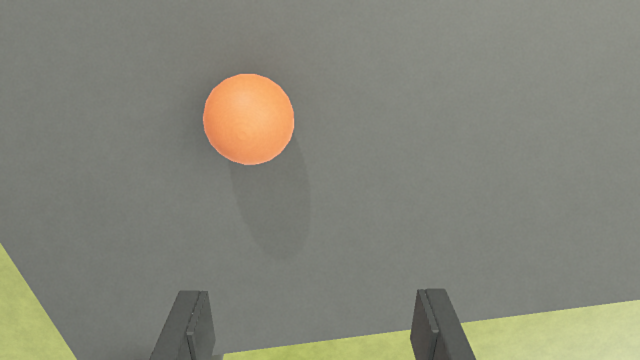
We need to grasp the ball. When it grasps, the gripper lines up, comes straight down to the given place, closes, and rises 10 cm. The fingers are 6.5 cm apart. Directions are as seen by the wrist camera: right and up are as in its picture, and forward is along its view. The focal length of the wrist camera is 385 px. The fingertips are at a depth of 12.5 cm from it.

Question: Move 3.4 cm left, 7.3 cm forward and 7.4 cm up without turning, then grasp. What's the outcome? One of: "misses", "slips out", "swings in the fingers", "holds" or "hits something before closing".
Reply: holds

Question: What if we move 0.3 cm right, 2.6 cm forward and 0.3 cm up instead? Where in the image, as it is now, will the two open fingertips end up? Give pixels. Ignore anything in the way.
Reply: [239, 284] and [405, 283]

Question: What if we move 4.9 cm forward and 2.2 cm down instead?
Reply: [243, 326] and [386, 324]

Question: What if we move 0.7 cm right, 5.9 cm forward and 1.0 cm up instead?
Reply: [261, 250] and [397, 250]

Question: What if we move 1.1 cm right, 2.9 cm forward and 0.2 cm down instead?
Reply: [260, 295] and [423, 294]

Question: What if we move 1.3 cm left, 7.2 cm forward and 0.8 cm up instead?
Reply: [225, 249] and [353, 249]

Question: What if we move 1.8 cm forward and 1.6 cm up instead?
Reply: [225, 254] and [401, 253]

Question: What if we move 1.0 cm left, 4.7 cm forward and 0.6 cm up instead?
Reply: [219, 265] and [365, 264]
